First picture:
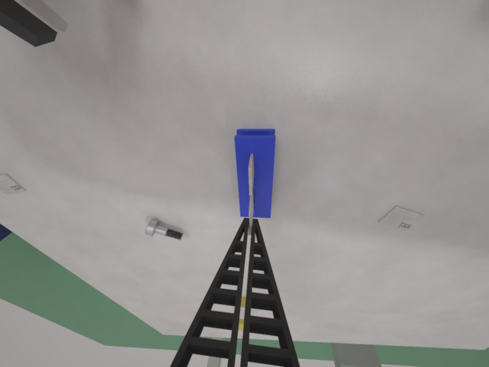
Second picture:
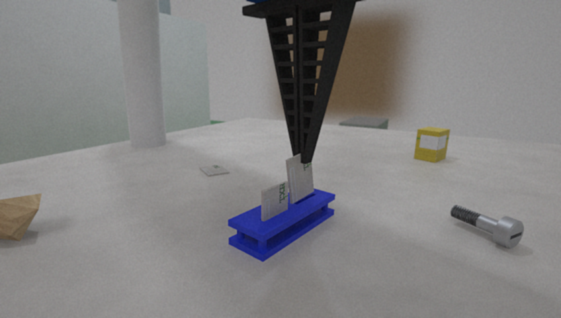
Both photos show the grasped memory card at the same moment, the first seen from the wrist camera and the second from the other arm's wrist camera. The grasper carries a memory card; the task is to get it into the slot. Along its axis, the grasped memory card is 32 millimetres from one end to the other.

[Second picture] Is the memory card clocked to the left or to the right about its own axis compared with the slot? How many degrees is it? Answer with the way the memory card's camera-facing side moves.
5° left

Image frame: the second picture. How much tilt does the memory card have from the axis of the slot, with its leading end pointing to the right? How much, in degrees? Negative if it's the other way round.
7

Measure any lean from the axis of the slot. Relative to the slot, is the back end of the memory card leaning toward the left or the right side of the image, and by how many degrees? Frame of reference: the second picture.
Toward the left side, 7 degrees

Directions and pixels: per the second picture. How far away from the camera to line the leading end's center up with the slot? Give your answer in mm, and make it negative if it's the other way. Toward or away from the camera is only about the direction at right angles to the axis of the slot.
4.9

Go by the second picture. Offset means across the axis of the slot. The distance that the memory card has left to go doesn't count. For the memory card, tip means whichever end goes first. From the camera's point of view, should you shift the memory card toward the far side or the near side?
The far side

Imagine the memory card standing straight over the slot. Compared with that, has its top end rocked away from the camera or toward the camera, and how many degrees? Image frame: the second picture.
Toward the camera, 4 degrees.

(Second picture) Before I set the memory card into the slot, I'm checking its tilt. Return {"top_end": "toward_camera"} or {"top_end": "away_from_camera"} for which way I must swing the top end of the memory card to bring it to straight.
{"top_end": "away_from_camera"}
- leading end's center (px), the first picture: (251, 198)
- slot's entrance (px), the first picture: (252, 200)
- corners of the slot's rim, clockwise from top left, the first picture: (250, 189), (254, 189), (254, 210), (251, 210)
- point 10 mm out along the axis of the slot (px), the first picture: (251, 208)
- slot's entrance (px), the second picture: (305, 198)
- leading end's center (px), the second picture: (302, 197)
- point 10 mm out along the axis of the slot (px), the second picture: (305, 185)
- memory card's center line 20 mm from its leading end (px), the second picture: (300, 171)
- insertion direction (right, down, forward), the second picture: [-0.01, 0.97, 0.26]
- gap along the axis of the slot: 2.9 mm
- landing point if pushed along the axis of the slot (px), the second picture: (302, 200)
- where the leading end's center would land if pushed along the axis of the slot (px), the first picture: (251, 195)

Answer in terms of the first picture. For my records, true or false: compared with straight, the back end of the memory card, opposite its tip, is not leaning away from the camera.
True

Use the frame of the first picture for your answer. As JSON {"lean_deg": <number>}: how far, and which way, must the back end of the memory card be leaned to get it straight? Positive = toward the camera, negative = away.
{"lean_deg": -7}

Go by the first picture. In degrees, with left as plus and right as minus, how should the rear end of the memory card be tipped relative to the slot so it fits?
+3°

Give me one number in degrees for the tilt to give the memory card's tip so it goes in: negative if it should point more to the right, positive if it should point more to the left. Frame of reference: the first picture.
-3°
